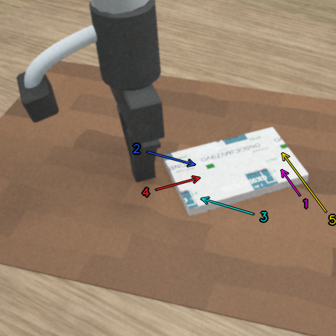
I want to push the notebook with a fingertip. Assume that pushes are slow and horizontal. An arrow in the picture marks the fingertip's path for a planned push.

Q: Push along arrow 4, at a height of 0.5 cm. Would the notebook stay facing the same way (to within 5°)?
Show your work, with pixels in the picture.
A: The push goes from [156, 189] to [199, 177].
In the picture, it goes mostly right.
The center of mass is at [234, 168].
The push's line passes through the center of mass.
Pushing right, through the center of mass, slides it with almost no turn.
Answer: Yes.
